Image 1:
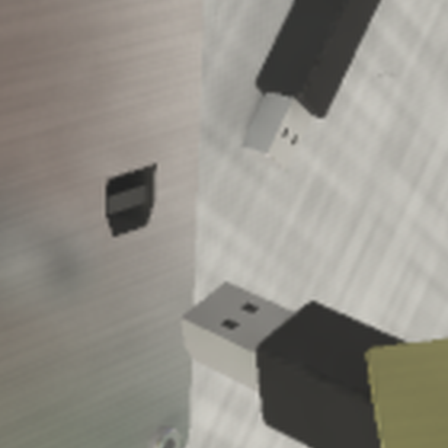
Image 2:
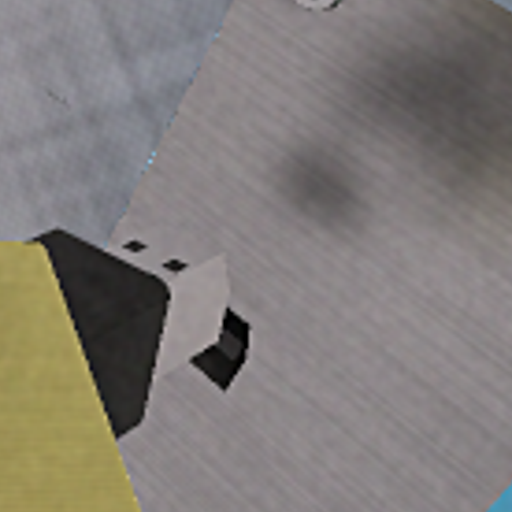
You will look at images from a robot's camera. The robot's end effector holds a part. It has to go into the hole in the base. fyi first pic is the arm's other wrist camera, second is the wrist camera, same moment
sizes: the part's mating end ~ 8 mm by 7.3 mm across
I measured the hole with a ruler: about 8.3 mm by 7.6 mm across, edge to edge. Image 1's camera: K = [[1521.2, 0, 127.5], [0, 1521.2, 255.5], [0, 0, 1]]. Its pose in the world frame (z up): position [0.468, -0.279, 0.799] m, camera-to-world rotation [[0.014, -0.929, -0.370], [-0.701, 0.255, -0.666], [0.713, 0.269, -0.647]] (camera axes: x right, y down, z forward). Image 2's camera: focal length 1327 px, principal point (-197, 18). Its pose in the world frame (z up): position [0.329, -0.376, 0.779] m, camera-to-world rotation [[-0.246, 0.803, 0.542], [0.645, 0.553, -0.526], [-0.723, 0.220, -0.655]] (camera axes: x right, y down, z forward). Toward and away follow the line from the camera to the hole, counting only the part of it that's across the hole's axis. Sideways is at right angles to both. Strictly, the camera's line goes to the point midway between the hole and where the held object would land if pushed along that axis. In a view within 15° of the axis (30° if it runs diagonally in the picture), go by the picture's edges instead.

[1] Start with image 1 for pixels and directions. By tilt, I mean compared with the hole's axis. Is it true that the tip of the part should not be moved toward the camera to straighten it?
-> Yes
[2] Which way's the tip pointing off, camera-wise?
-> Toward the camera.
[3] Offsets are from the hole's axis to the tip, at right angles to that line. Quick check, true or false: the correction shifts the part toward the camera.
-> True
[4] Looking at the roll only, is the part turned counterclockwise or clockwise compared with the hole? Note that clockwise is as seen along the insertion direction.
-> Counterclockwise
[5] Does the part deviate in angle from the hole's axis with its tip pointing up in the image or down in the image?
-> Up
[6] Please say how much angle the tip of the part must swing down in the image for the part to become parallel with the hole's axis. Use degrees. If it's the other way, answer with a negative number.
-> 3
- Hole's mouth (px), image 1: (131, 201)
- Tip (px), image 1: (205, 322)
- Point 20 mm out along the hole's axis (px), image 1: (261, 246)
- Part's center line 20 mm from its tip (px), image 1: (344, 389)
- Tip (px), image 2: (183, 277)
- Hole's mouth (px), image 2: (205, 332)
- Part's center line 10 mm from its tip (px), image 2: (114, 315)
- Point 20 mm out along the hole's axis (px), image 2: (74, 425)
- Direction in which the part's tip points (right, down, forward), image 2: [0.71, -0.15, 0.68]
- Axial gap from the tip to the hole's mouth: 11.6 mm
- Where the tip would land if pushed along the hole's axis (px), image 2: (256, 230)
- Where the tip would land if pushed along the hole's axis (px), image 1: (133, 294)
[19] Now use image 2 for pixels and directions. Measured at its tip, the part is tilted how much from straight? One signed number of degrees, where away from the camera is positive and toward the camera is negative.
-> +4°
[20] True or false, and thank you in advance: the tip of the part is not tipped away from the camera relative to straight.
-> False
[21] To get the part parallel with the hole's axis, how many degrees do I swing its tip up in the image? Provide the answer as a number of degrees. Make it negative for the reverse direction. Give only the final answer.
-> 2
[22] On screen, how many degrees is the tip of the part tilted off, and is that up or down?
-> 2°, down
